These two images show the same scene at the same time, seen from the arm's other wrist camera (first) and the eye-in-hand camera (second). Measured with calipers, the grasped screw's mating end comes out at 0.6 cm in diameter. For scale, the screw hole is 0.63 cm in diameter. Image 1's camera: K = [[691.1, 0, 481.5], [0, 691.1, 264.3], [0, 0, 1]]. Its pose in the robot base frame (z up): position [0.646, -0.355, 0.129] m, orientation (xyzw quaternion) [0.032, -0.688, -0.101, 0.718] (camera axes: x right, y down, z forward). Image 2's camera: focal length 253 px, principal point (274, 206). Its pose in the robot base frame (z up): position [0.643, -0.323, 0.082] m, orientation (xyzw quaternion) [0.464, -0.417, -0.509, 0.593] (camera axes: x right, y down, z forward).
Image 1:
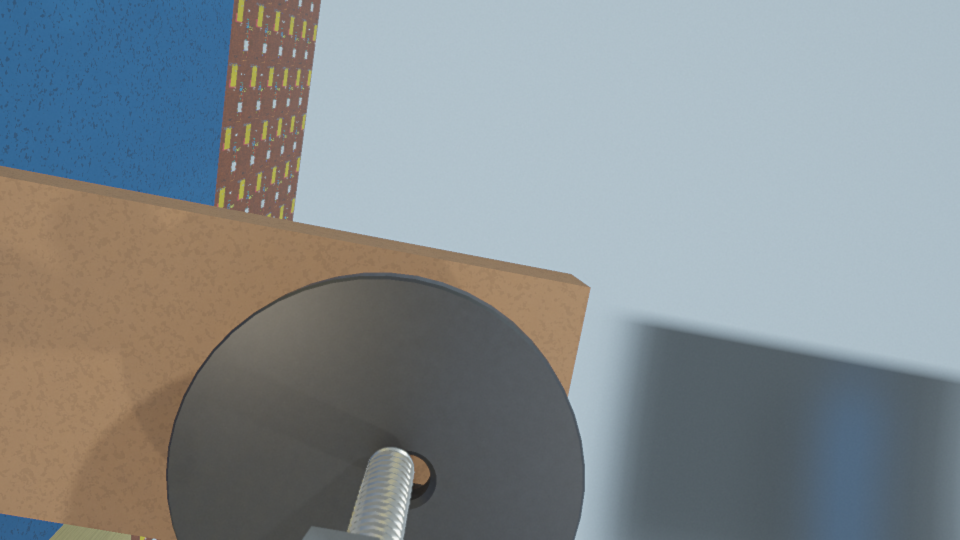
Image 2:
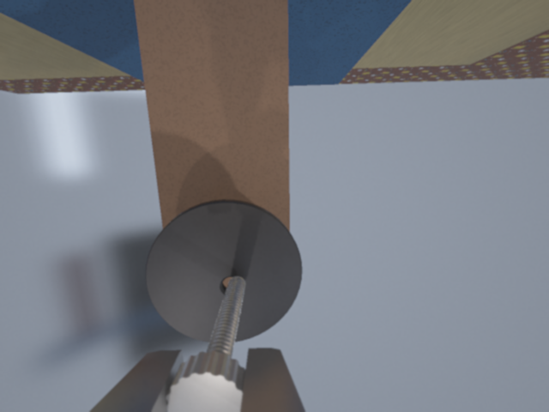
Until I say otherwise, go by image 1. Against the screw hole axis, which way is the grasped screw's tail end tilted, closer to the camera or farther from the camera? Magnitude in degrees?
7° farther
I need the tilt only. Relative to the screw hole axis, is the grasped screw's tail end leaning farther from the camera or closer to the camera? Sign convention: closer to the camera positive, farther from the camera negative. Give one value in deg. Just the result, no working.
-7
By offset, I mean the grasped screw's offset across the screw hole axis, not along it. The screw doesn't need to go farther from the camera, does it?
Yes, it does.
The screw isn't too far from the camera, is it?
No, it isn't.
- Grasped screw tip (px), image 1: (391, 467)
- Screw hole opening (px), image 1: (405, 480)
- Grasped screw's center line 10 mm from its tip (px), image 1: (380, 512)
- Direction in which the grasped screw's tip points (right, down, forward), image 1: [-0.01, -0.22, 0.98]
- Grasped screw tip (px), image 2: (237, 283)
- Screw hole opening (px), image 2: (230, 286)
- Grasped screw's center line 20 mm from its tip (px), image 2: (227, 322)
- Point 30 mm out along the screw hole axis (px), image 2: (226, 352)
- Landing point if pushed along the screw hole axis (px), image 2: (237, 280)
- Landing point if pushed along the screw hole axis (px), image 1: (392, 460)
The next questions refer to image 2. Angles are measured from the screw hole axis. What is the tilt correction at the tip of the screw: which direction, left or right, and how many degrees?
Left, 7°
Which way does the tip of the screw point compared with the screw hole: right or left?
Right
